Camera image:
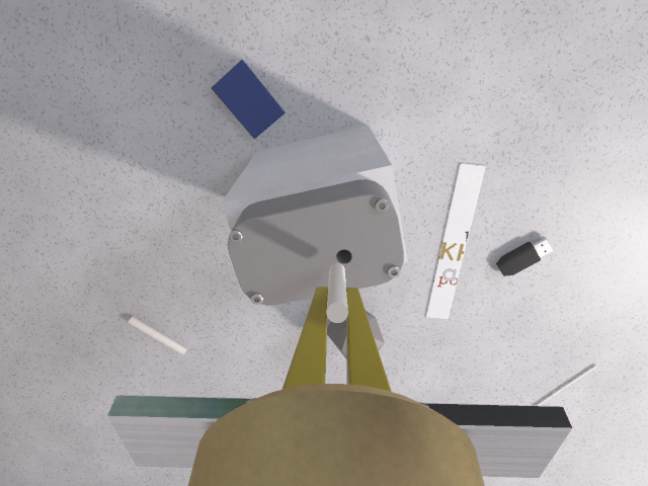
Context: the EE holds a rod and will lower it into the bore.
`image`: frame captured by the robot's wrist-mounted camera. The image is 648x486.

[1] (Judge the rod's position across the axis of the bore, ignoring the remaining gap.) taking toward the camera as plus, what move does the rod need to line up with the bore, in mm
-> +3 mm
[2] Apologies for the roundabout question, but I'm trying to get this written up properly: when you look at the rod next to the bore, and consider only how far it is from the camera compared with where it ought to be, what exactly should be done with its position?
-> Move it closer to the camera
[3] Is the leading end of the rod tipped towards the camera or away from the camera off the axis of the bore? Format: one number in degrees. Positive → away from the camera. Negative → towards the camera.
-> 13.7
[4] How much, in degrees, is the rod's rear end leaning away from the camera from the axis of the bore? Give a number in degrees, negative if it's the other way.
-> -13.7
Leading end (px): (337, 270)
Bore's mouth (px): (344, 256)
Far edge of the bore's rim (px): (344, 263)
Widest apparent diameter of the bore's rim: 16 px
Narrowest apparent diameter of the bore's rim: 14 px
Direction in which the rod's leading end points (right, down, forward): [0.03, -0.18, 0.98]
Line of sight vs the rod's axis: 13.8°
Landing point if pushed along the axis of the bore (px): (336, 263)
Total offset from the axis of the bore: 4 mm
